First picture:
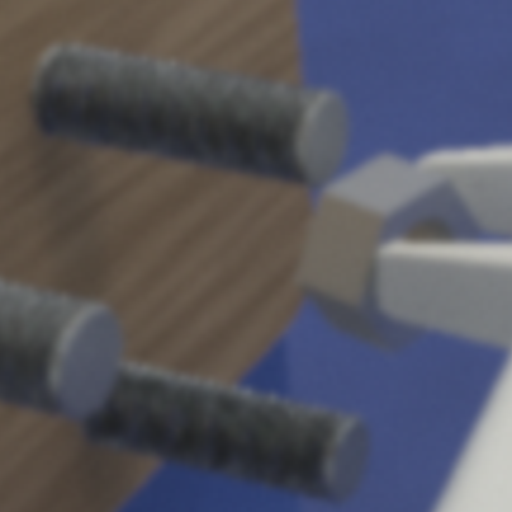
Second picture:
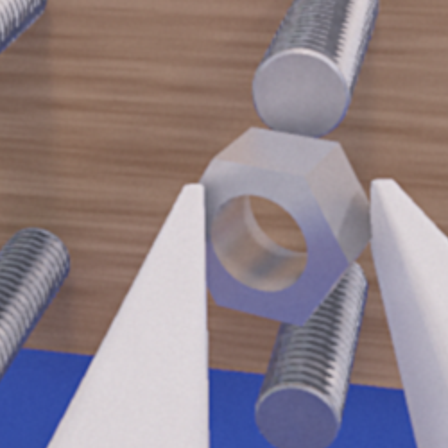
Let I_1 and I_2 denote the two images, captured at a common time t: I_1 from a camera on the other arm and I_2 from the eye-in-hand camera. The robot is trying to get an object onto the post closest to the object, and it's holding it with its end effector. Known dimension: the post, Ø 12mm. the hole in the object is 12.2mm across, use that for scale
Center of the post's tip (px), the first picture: (327, 140)
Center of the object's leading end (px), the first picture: (356, 240)
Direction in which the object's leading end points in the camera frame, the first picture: [-0.80, -0.29, 0.53]
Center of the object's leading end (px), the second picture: (294, 207)
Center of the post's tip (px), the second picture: (299, 96)
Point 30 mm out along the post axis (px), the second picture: (253, 209)
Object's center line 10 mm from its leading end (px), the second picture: (259, 242)
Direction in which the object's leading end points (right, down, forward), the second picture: [0.48, -0.40, 0.78]
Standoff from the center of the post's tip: 3.0 mm
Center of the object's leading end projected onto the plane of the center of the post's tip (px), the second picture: (298, 196)
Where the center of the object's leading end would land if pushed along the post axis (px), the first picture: (334, 235)

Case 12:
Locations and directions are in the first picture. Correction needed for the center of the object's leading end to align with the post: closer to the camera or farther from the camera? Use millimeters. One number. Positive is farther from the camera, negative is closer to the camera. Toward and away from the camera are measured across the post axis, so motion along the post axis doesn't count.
-7.1

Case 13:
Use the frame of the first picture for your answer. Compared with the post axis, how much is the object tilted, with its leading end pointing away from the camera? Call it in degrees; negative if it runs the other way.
13

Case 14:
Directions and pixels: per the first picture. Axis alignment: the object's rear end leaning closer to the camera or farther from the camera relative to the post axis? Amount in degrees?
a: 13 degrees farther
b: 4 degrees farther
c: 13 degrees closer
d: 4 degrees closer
c
